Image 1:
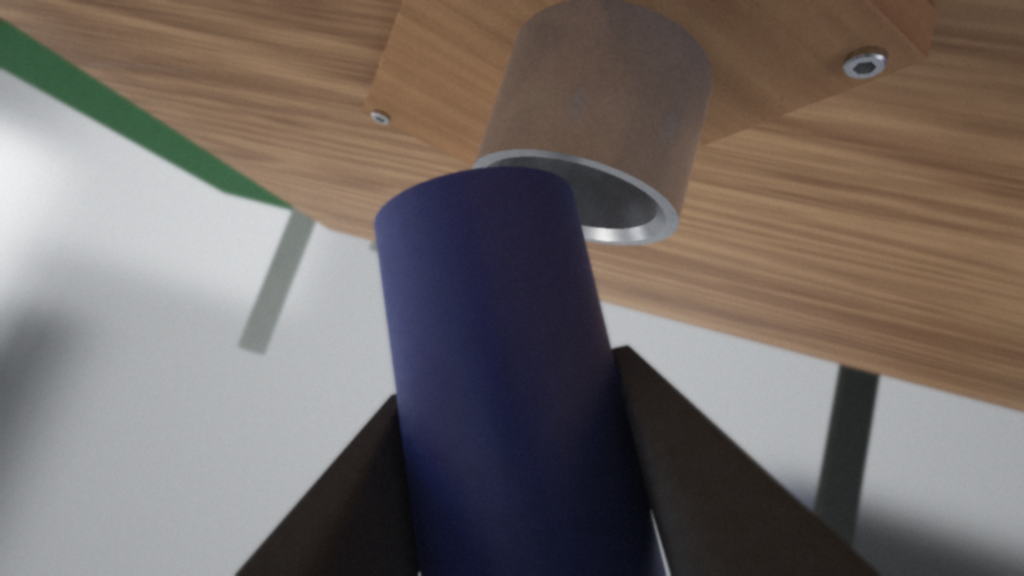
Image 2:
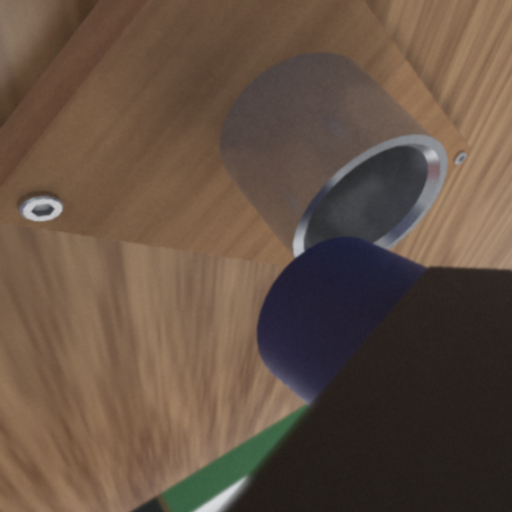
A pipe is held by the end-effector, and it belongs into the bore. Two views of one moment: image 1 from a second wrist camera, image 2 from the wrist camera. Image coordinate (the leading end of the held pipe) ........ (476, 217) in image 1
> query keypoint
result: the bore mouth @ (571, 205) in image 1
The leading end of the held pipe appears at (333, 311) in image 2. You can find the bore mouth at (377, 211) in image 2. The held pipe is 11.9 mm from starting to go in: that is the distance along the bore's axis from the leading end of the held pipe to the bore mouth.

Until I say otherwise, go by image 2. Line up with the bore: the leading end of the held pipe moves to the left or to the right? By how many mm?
right, 20.1 mm

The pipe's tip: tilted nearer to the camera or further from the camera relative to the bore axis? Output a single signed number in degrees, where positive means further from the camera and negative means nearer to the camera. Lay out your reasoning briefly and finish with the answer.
If it were straight, the pipe would be seen about 68° from end-on
It's seen about 45° from end-on
Its rear end leans 68 - 45 = 23° nearer to the camera, so its tip points further from the camera
Final answer: 23

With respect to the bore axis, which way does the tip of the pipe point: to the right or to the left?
left
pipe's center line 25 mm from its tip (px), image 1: (506, 375)
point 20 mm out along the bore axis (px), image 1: (541, 305)
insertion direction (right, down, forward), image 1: [0.29, -0.94, 0.17]
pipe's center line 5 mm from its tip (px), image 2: (349, 321)
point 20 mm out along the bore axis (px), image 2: (436, 276)
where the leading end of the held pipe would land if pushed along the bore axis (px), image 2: (300, 269)
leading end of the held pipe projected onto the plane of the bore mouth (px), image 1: (498, 150)
